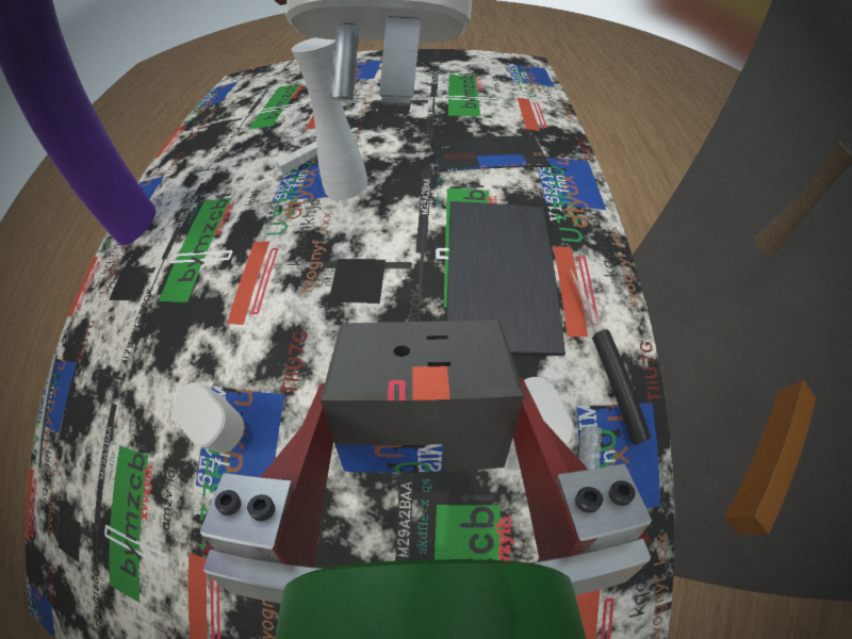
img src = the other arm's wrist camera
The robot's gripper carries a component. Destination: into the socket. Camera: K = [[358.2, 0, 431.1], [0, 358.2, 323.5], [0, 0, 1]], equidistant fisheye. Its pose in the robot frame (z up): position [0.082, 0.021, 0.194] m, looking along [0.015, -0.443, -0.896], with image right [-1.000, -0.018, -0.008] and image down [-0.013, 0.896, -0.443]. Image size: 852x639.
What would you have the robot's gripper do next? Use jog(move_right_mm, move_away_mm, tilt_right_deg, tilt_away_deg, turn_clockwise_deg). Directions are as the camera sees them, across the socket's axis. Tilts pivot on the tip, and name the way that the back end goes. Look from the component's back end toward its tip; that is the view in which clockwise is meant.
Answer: jog(9.9, 5.8, -5, -6, 4)
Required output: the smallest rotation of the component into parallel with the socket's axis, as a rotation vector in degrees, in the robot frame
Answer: [-7, 4, 2]
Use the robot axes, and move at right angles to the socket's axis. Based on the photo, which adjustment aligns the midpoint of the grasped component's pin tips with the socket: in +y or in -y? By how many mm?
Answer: -y, 6 mm
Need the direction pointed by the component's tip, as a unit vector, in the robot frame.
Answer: [0.08, 0.57, -0.82]
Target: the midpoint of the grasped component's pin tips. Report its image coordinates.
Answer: (370, 100)
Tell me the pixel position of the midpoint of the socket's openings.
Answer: (421, 350)
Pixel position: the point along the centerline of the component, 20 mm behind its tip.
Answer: (378, 12)
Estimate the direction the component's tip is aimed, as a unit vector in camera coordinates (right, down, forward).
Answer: [-0.08, 0.87, 0.48]
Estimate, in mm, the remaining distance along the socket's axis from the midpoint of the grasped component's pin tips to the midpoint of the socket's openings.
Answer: 70 mm
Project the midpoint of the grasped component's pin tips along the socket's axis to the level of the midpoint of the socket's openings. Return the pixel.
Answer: (388, 365)
